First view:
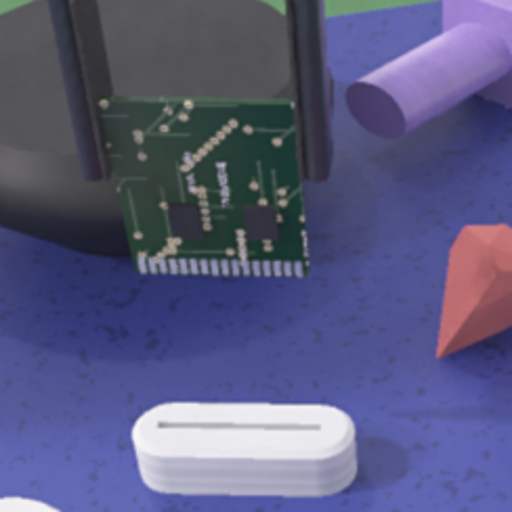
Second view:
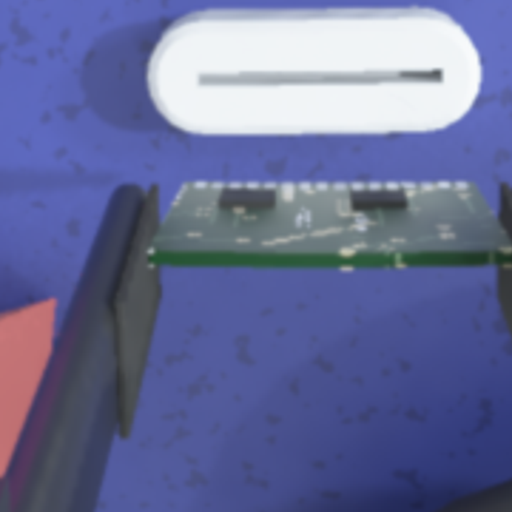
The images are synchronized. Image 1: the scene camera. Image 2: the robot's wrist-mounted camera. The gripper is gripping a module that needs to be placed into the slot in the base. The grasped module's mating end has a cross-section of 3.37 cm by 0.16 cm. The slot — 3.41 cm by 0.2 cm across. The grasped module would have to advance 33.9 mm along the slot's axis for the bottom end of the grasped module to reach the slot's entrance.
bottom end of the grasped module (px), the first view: (222, 273)
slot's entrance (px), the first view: (238, 426)
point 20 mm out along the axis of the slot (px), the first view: (228, 351)
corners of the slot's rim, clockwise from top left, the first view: (157, 421), (321, 424), (320, 430), (156, 428)
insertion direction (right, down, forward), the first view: [0.04, 0.74, 0.67]
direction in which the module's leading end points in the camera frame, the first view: [0.04, 0.67, 0.74]
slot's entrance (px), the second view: (320, 78)
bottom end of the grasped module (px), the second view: (329, 189)
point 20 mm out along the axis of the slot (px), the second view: (322, 107)
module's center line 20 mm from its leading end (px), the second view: (330, 221)
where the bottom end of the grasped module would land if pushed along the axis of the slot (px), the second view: (324, 127)
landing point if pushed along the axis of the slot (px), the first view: (240, 403)

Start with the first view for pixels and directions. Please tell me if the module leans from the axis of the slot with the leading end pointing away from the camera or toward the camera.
away

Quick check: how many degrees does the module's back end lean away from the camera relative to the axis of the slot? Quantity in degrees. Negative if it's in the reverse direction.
-5.4

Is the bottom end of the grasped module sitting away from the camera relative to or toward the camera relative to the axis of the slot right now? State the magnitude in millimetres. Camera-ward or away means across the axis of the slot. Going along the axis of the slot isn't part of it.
6.9 mm away

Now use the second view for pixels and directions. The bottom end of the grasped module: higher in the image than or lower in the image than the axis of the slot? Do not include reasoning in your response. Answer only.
lower

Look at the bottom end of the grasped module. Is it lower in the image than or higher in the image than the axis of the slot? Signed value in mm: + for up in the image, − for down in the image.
-6.9

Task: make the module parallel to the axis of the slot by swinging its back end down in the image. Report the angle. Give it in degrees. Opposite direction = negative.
5.4

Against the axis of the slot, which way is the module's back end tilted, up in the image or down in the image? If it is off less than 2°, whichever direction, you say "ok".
up
